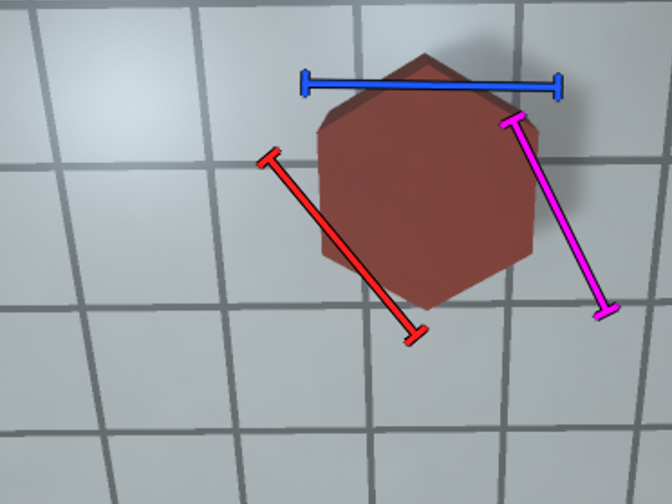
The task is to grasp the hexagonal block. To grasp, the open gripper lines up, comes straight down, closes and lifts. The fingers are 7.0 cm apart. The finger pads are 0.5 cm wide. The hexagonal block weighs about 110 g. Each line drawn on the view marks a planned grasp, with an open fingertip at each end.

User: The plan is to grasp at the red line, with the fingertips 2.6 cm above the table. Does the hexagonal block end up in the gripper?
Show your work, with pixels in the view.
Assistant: Open fingertips: [268, 157] and [416, 335]
Way in: clear.
The fingers overlap it by 1.3 cm from their tips.
They meet a corner or a slope.
That's too steep for friction to hold.
Answer: No
